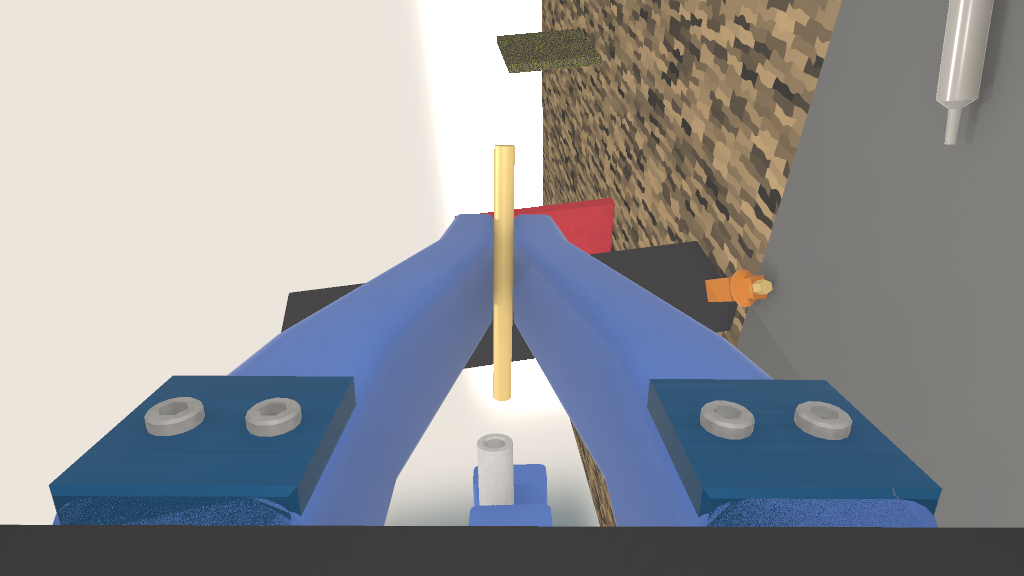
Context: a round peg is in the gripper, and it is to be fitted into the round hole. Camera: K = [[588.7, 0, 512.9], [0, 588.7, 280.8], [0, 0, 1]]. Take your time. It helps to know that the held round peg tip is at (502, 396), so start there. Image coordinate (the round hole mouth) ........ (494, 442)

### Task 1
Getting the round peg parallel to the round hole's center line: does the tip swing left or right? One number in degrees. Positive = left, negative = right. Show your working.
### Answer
Tip at (502, 396)
50 mm back along its center line: (504, 202)
If it were straight, that would be at (496, 200)
The difference has a component of 6.8 px right
At about 4.32 px/mm, that's 6.8 / 4.32 = 1.6 mm
Its tail end leans asin(1.6 / 50) = 2° that way, so its tip points left
So: -2

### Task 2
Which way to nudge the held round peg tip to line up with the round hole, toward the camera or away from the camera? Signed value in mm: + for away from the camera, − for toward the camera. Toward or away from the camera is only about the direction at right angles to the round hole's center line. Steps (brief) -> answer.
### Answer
Tip at (502, 396), round hole at (494, 442)
Gap along the axis ≈ 11.2 mm
Pushed straight in, it lands at (503, 436)
Its miss has a component of 5.5 px away from the camera
Scale that way ≈ 1.95 px/mm
Offset = 5.5 / 1.95 = 2.8 mm
So: -2.8

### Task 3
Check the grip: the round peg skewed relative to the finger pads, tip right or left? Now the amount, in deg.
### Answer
0°

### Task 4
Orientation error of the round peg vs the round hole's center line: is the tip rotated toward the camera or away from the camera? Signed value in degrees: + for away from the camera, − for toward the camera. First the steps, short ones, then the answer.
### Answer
If it were straight, the round peg would be seen about 65° from end-on
It's seen about 60° from end-on
Its tail end leans 65 - 60 = 5° toward the camera, so its tip points away from the camera
So: +5

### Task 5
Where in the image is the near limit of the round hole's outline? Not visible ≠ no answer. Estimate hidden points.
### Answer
(494, 447)

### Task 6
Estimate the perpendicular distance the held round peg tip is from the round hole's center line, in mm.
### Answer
3.6 mm
